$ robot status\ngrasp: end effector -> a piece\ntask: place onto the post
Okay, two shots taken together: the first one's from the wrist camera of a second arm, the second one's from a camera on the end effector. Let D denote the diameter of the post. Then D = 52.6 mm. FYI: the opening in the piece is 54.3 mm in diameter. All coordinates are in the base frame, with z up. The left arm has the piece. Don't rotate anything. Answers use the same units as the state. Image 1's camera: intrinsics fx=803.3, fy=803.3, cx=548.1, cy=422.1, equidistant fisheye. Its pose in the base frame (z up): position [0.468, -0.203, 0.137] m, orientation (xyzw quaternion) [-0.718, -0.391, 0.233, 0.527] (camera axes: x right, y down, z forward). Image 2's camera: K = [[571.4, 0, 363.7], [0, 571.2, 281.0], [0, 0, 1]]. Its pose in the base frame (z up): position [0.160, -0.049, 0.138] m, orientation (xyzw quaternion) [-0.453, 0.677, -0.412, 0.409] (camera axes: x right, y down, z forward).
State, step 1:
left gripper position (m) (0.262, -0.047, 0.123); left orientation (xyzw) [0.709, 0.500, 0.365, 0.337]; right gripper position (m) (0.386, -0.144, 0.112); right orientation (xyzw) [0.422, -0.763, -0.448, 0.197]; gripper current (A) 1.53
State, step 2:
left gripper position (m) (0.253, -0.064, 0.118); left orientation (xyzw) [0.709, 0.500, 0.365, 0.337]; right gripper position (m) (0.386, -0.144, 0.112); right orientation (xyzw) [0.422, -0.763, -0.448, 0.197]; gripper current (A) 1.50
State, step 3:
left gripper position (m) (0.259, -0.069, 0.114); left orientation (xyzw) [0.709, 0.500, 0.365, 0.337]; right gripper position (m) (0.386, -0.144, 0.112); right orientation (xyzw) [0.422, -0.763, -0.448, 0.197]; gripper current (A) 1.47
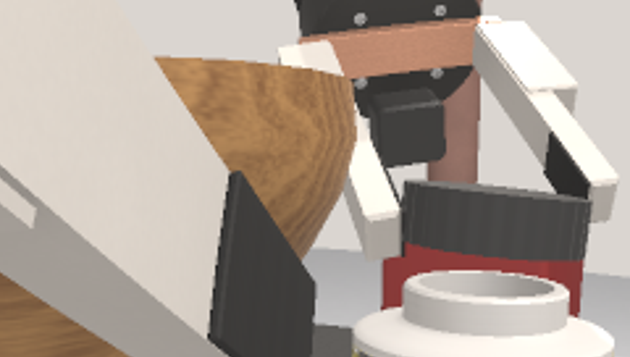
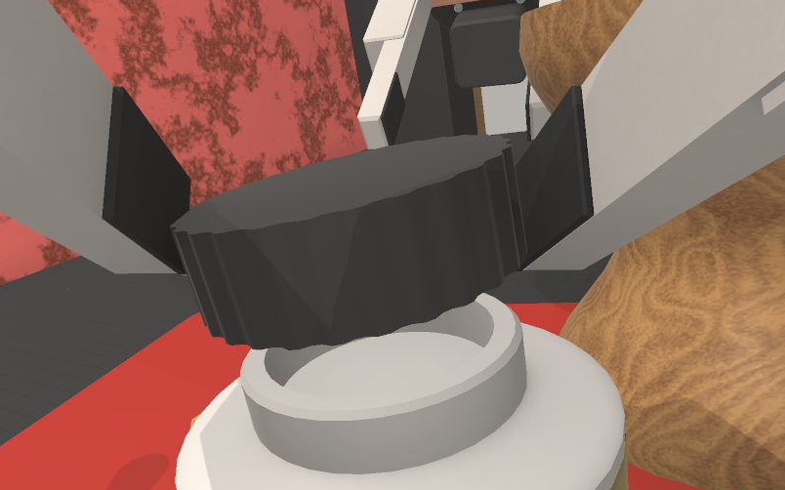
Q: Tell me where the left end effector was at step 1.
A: (0.262, -0.047, 0.123)
